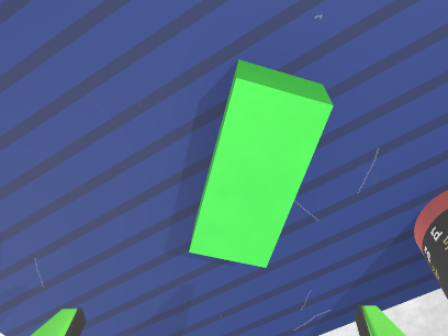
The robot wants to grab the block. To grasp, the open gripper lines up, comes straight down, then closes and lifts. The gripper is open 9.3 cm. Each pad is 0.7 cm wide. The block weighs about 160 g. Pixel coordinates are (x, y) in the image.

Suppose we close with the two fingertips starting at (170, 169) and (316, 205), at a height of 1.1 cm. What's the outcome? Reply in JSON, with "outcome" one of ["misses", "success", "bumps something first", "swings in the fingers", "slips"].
{"outcome": "success"}
